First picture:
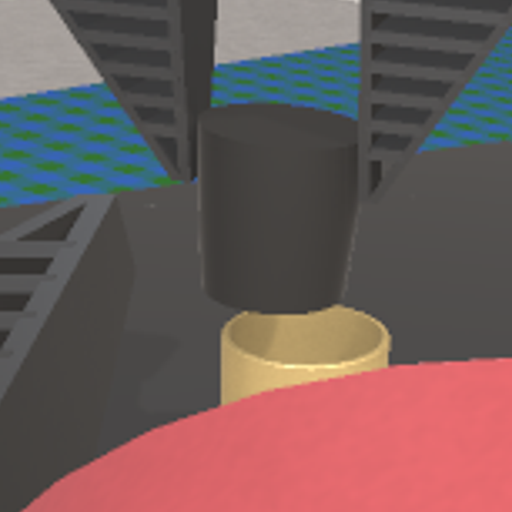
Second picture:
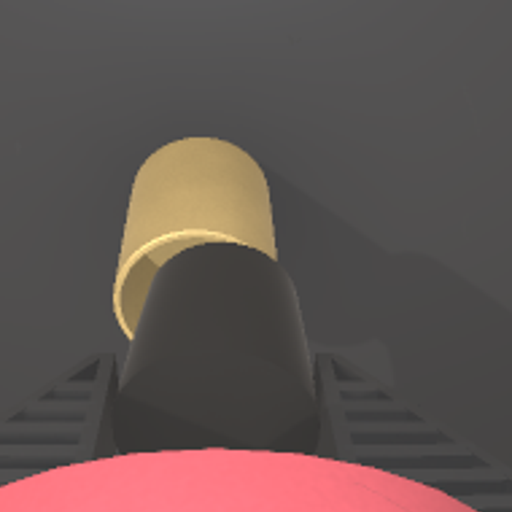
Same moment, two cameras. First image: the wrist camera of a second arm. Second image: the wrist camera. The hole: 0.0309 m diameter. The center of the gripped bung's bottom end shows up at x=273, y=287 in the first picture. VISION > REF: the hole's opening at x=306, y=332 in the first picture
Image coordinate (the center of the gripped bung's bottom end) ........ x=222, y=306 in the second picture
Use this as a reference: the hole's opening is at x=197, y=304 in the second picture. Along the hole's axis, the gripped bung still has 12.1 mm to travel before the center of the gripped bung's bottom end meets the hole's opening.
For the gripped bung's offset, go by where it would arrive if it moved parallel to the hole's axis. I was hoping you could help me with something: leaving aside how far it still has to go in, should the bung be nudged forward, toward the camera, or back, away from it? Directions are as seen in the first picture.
back
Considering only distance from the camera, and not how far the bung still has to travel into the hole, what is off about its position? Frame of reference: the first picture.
It is too close to the camera
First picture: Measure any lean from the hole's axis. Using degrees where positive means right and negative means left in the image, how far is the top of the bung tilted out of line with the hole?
2°
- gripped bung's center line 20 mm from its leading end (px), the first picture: x=280, y=189
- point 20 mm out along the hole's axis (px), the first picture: x=309, y=239
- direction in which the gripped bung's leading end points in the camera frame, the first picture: [-0.13, 0.93, 0.35]
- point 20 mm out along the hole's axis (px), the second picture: x=195, y=367
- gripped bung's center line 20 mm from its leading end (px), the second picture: x=218, y=377
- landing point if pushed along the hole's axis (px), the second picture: x=221, y=270
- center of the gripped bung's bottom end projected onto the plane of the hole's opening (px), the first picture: x=272, y=344
